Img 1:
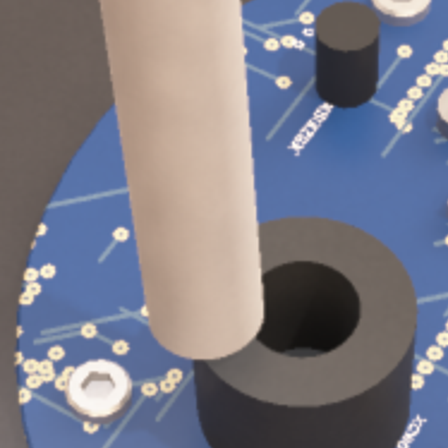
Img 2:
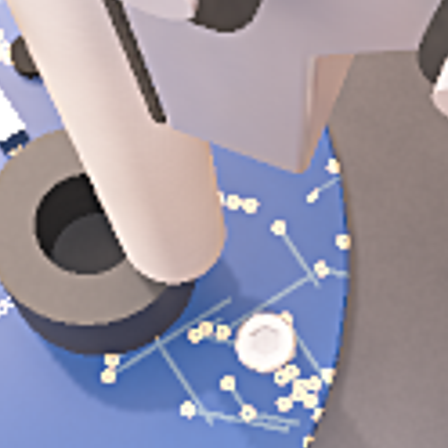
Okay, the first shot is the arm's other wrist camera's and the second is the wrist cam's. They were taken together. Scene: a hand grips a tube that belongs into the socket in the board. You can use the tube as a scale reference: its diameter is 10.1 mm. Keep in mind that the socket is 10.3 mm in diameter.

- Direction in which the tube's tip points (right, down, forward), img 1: [0.08, 0.57, 0.82]
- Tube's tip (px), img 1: (205, 313)
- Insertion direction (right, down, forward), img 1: [0.05, 0.51, 0.86]
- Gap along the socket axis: 2.8 mm

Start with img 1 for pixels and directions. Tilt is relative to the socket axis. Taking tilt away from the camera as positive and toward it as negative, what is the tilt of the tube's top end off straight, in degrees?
+3.9°

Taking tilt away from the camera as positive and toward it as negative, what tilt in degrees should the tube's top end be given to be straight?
-3.9°
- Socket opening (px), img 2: (87, 224)
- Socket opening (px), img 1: (302, 308)
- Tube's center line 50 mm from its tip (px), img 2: (129, 97)
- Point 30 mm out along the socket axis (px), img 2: (51, 128)
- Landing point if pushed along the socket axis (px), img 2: (174, 239)
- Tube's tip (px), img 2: (173, 231)

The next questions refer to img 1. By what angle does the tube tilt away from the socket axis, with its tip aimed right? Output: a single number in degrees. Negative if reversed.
1.4

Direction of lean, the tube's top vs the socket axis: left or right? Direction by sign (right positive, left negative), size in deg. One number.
-1.4
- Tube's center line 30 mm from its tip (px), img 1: (178, 69)
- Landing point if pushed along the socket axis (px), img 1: (207, 331)

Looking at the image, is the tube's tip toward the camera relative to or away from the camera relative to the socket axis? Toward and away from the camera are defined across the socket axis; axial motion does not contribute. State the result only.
Toward

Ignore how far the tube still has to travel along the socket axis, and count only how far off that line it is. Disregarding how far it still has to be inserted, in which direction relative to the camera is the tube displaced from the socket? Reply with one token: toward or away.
toward

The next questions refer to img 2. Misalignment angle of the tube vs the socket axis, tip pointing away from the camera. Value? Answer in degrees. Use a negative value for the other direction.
3.9

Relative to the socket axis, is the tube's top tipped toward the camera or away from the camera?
Toward

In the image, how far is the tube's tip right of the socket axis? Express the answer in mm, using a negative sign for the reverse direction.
7.8
